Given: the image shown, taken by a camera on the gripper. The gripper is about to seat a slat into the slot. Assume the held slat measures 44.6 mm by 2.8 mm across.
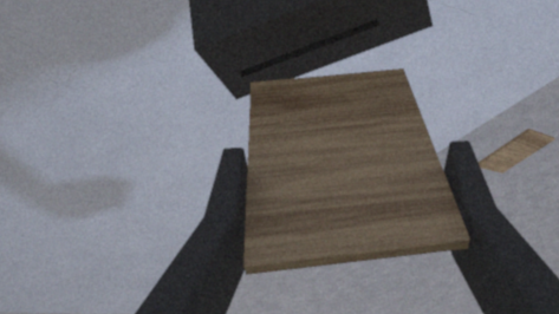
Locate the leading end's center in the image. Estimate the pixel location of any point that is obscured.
(328, 79)

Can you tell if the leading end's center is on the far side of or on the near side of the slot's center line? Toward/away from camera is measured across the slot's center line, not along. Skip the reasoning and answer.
far side

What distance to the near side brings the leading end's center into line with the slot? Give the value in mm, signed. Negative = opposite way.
2.0

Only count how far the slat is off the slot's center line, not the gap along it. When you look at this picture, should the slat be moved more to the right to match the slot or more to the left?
left

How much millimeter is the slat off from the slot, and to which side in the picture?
3.2 mm to the right

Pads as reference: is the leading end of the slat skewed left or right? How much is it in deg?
left, 4°

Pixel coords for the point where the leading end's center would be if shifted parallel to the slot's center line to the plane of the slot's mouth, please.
(319, 50)

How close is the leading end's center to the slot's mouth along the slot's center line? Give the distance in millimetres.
11.5 mm

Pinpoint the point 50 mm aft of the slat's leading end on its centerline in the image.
(349, 204)

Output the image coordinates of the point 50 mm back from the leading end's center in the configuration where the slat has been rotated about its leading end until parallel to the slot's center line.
(373, 239)

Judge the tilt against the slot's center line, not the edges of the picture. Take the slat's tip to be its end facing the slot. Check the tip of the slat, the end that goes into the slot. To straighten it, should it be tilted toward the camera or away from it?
Toward the camera

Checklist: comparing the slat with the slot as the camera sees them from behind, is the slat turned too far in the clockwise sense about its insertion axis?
Yes

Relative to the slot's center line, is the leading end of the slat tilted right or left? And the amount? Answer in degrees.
right, 4°

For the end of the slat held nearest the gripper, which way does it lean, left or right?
left
